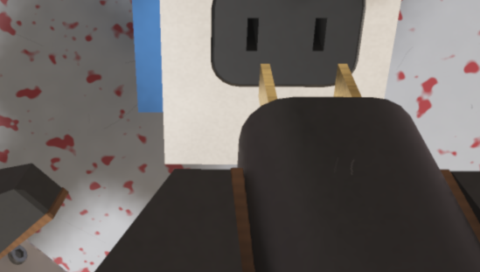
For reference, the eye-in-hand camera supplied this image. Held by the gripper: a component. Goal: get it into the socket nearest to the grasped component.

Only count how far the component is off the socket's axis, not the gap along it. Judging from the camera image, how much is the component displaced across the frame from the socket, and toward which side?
0.7 mm toward the right
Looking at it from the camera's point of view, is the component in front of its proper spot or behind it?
behind
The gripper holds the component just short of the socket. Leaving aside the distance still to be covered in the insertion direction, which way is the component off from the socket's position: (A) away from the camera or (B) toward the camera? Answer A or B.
A
